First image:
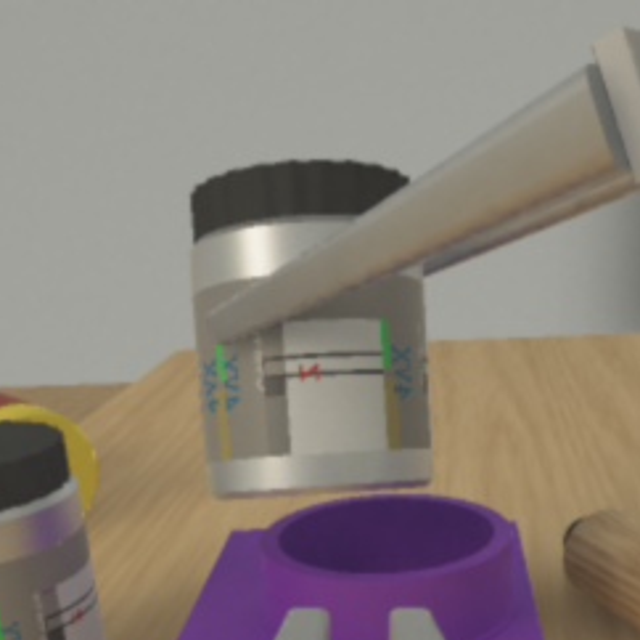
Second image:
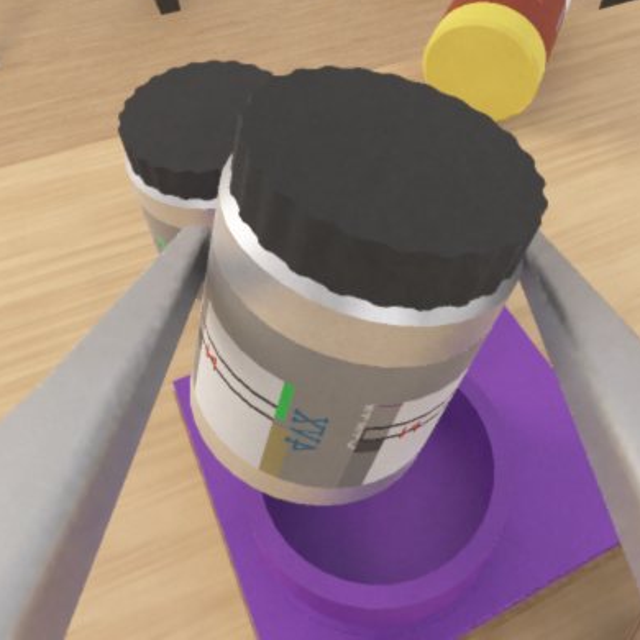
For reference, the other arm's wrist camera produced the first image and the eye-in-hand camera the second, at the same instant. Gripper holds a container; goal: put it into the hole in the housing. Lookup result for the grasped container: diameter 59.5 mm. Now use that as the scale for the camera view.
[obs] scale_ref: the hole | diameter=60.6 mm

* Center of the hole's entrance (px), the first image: (385, 532)
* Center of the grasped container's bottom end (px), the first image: (321, 493)
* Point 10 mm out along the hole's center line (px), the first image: (384, 498)
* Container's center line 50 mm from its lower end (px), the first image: (308, 297)
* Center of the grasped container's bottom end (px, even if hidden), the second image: (311, 395)
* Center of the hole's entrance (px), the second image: (376, 456)
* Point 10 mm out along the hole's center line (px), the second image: (377, 441)
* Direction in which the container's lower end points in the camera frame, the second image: [-0.25, 0.73, 0.64]
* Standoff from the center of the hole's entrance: 15.2 mm
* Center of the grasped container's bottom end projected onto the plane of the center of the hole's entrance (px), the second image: (314, 421)
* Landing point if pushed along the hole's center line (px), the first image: (325, 547)
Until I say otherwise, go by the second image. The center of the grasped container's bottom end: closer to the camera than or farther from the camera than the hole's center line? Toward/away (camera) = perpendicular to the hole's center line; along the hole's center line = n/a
Farther
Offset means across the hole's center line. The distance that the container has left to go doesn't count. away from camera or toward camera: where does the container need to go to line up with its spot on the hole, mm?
toward camera, 10.6 mm
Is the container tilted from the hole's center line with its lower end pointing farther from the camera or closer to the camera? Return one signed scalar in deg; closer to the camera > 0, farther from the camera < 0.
8.4
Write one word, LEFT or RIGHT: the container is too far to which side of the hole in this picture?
LEFT
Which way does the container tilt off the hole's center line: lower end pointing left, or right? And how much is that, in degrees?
Left, 15.1°
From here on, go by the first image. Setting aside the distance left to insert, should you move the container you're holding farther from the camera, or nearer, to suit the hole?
Farther
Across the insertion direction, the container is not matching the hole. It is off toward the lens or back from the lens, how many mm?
Toward the lens, 9.2 mm.
